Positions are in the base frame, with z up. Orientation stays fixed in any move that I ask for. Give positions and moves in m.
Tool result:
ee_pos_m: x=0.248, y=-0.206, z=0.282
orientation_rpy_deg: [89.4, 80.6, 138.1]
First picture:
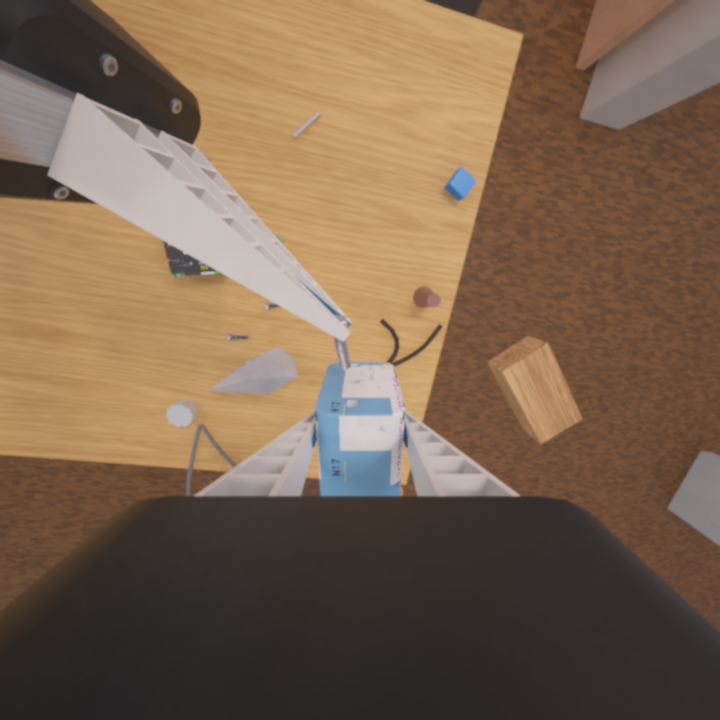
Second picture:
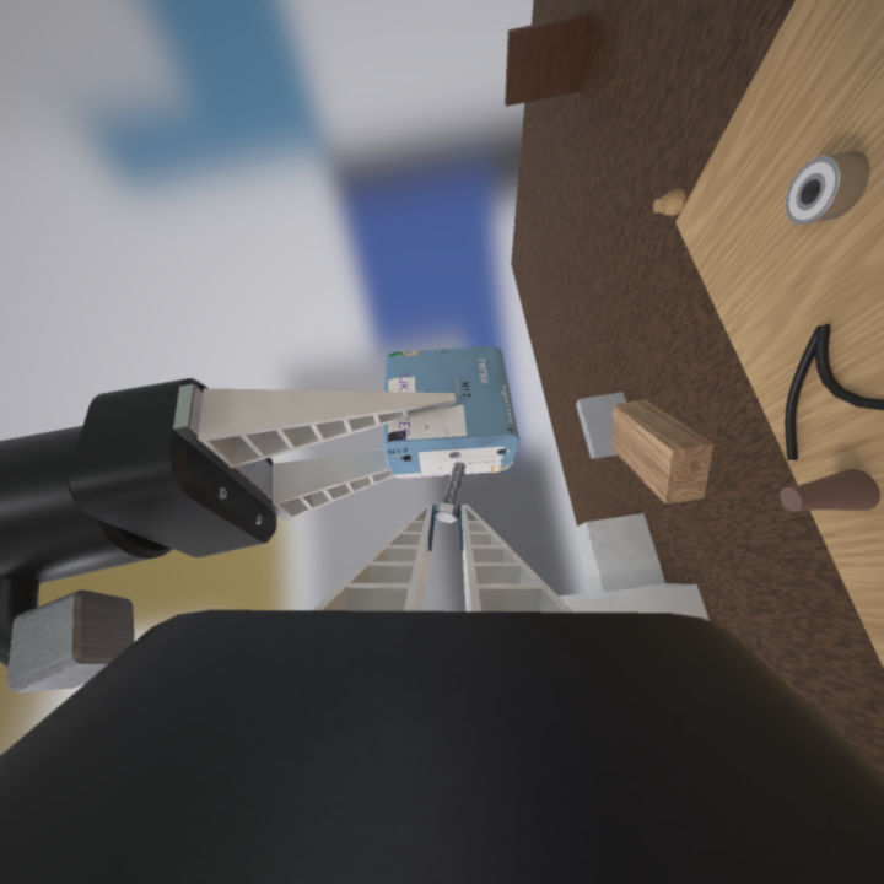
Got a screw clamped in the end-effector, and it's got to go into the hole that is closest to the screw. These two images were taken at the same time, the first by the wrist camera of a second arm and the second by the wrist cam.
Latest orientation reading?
[89.4, 80.6, 138.1]
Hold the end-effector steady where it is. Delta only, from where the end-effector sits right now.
x=0.000, y=0.000, z=0.000
